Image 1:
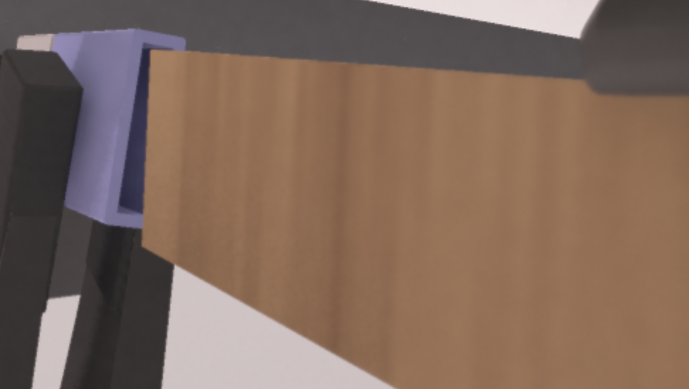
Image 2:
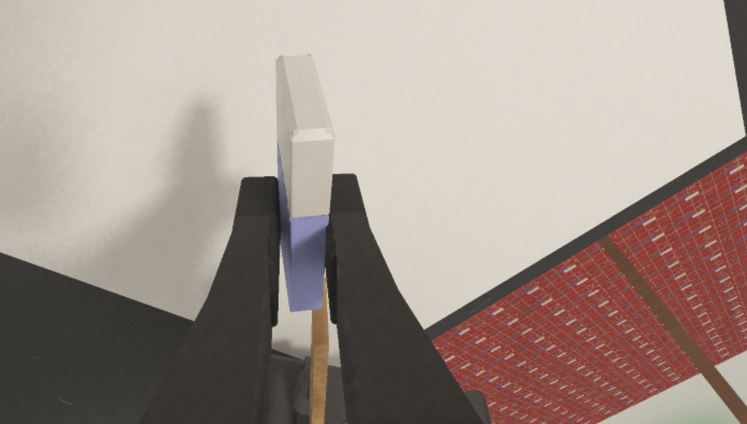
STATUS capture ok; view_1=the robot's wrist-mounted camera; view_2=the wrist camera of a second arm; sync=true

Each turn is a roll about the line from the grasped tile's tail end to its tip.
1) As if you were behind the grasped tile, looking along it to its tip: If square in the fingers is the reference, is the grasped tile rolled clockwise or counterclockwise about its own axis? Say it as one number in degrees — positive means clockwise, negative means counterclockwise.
+9
